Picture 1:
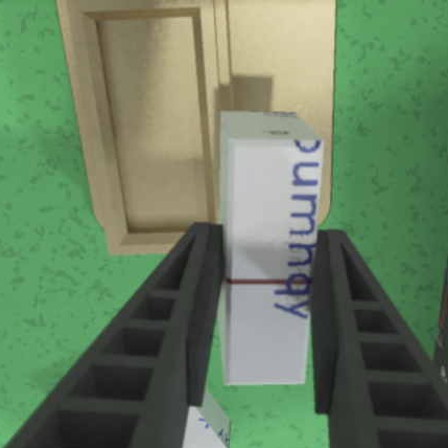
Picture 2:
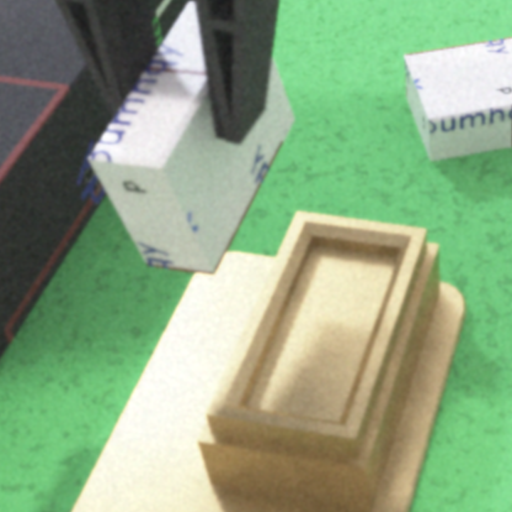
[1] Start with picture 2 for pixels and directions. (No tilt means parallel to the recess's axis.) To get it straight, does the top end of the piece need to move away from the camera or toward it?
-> Away
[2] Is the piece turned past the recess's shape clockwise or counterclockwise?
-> clockwise
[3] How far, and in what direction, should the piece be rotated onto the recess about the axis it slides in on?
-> 4 degrees counterclockwise
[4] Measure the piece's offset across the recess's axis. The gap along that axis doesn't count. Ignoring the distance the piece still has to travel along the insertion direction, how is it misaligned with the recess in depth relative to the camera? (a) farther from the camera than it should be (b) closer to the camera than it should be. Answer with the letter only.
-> a
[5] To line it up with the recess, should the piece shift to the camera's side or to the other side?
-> the camera's side
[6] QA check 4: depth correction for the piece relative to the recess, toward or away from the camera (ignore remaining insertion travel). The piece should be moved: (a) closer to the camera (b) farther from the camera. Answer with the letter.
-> a
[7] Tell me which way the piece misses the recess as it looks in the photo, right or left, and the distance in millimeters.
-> Left, 14 millimeters
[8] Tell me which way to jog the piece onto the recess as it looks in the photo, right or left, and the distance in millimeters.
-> Right, 14 millimeters
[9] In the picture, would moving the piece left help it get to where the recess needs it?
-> No
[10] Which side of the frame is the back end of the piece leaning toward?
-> Left
